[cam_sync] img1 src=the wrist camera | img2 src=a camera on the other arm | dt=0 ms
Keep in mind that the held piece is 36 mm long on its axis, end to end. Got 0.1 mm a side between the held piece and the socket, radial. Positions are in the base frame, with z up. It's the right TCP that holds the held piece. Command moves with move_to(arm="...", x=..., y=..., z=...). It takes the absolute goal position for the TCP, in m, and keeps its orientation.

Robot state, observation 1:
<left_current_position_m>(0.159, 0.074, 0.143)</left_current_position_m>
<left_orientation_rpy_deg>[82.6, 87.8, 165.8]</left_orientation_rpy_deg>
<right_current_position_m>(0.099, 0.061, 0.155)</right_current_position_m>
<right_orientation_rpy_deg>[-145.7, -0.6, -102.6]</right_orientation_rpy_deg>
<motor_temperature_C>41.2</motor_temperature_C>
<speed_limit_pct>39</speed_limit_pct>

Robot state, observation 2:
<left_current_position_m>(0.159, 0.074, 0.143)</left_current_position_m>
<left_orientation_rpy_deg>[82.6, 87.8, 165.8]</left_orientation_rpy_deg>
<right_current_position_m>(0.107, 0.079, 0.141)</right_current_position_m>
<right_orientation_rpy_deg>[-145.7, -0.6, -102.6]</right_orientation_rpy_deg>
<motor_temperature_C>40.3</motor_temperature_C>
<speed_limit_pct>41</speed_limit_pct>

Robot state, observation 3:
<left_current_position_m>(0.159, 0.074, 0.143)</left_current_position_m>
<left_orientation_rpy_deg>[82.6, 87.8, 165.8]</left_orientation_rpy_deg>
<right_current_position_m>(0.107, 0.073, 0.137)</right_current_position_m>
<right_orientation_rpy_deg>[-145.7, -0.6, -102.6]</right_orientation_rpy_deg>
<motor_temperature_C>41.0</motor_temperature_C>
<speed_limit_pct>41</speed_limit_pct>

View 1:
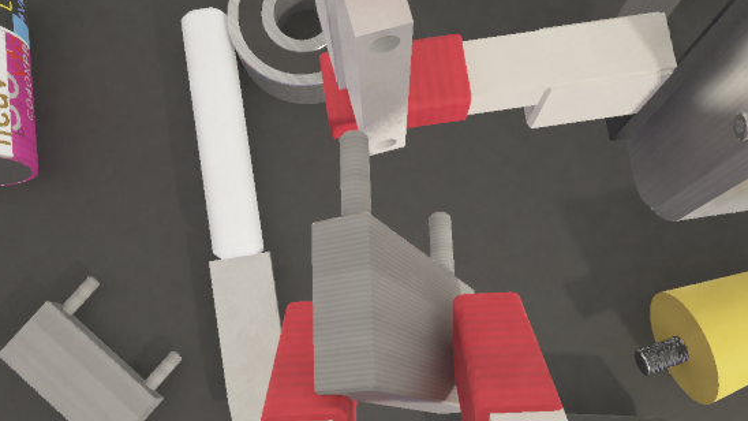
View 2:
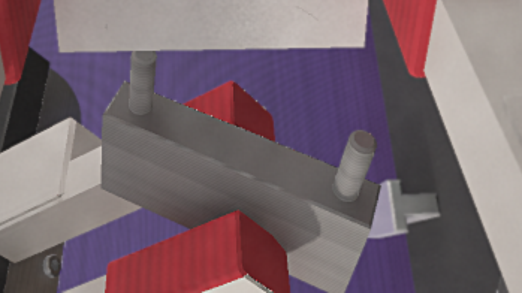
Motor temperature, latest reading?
41.0 C
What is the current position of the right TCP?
(0.107, 0.073, 0.137)
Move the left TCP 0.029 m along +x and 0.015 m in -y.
move_to(arm="left", x=0.188, y=0.059, z=0.143)
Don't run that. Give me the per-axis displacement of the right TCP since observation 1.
(0.008, 0.012, -0.018)
